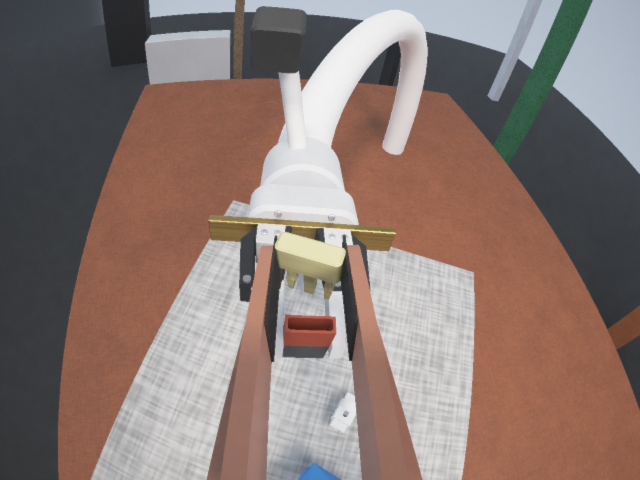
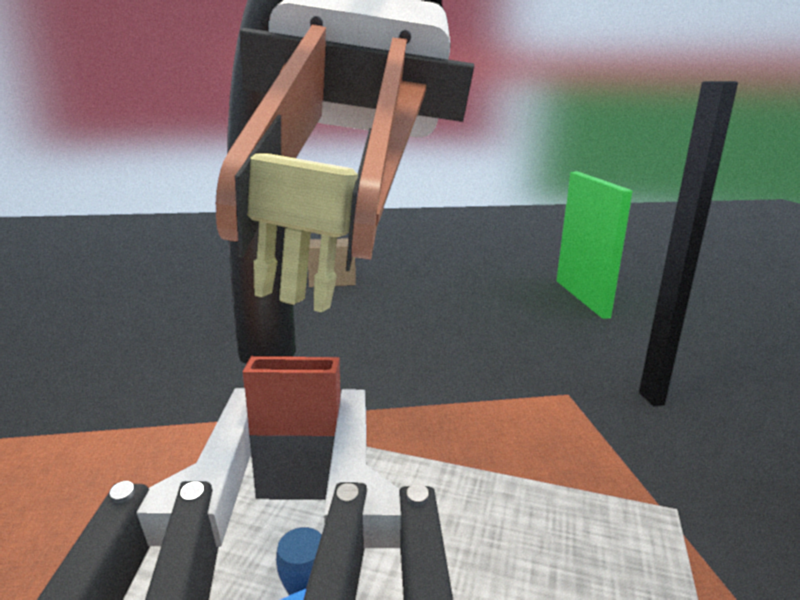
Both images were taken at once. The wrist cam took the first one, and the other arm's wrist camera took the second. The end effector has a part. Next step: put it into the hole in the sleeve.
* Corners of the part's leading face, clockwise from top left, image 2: (254, 295), (265, 290), (330, 307), (321, 312)
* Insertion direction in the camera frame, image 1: [-0.15, 0.59, 0.79]
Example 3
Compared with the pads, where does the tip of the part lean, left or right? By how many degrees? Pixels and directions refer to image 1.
0°
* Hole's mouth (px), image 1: (310, 324)
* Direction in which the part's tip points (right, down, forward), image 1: [-0.02, 0.55, 0.83]
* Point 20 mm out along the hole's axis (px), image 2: (287, 290)
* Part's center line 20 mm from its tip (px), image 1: (310, 264)
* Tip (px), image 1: (310, 288)
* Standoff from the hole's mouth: 20.1 mm
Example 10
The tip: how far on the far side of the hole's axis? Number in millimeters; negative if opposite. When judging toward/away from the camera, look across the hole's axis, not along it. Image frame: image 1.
6.3
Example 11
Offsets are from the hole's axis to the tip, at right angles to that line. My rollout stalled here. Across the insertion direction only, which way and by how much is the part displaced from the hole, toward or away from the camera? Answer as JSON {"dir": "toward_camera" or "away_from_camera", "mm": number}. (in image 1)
{"dir": "away_from_camera", "mm": 6.3}
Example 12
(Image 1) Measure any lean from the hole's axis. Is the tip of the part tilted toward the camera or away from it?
away
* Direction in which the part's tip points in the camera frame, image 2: [-0.14, 0.95, 0.29]
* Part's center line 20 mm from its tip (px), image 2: (299, 215)
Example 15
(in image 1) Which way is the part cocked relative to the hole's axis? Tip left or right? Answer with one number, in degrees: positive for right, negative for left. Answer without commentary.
6
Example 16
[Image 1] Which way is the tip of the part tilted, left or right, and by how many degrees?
Right, 6 degrees
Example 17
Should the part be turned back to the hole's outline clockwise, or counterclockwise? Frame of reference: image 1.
counterclockwise
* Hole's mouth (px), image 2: (292, 364)
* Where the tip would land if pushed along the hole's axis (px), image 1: (305, 309)
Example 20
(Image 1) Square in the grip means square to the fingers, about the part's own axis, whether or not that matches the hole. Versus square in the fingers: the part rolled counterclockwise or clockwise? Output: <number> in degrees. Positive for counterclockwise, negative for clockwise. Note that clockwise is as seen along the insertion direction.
-19
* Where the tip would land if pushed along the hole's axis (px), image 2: (297, 378)
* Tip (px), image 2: (292, 301)
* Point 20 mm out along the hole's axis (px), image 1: (316, 305)
